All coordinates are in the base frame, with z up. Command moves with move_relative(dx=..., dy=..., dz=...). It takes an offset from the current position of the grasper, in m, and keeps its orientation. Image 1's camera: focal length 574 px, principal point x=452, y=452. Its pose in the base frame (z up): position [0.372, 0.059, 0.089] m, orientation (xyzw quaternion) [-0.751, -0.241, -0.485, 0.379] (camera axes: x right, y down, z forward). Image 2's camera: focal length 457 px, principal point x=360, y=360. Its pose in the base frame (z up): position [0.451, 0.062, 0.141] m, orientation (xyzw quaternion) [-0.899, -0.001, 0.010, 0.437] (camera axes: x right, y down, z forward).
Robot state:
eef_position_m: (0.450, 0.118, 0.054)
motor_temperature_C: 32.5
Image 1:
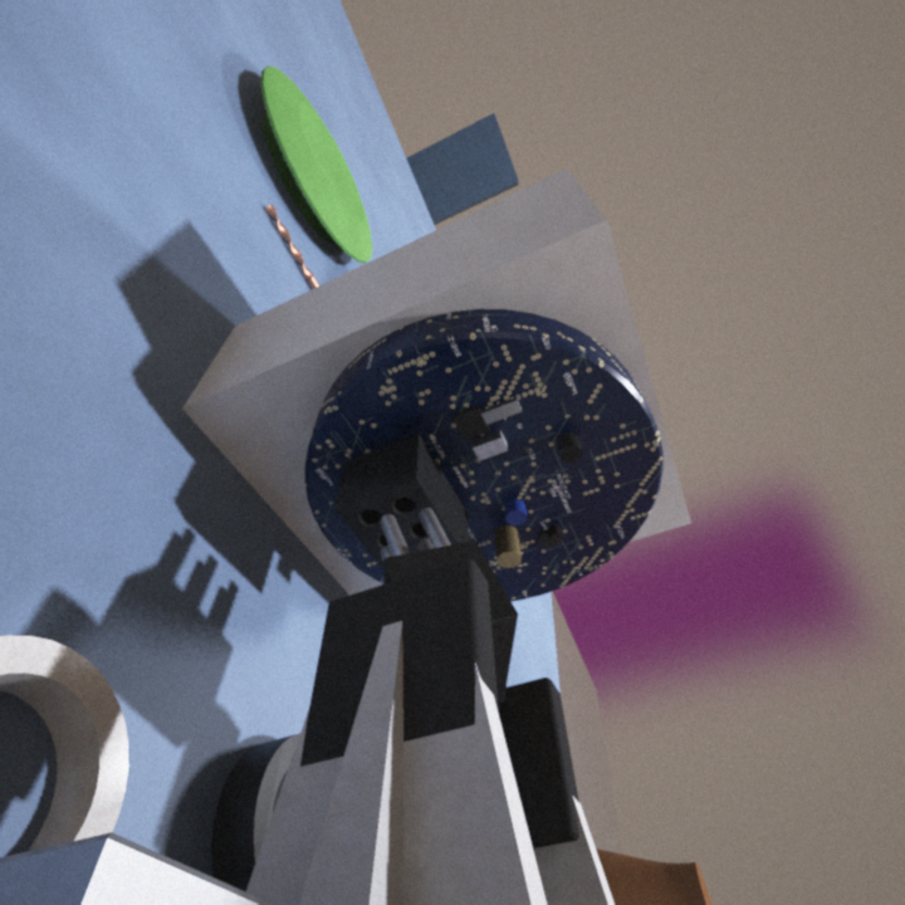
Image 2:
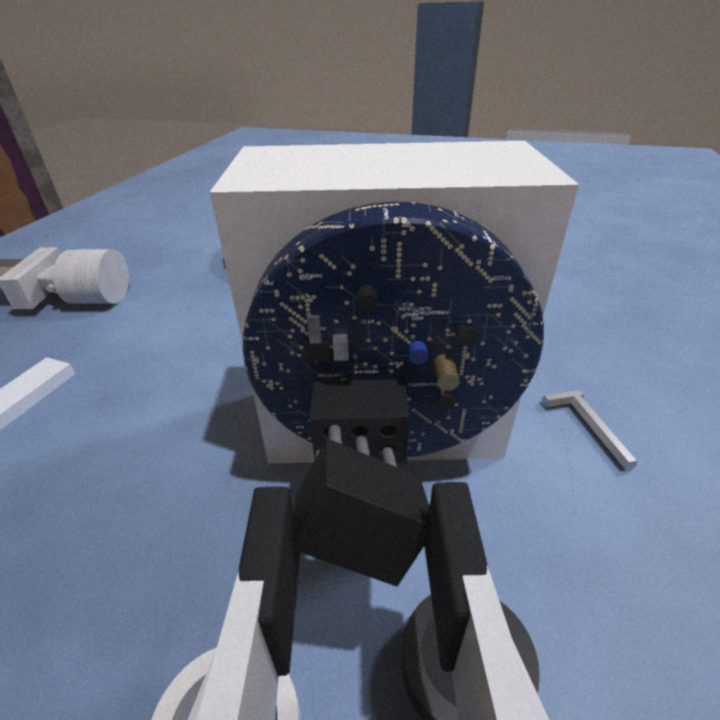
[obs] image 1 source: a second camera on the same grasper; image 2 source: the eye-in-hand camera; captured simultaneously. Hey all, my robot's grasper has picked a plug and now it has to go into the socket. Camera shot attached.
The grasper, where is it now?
(0.450, 0.118, 0.054)
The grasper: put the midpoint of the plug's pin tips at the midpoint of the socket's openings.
move_relative(dx=0.001, dy=0.005, dz=-0.001)
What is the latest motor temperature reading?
32.5 C
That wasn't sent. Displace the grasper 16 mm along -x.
move_relative(dx=-0.016, dy=0.000, dz=0.000)
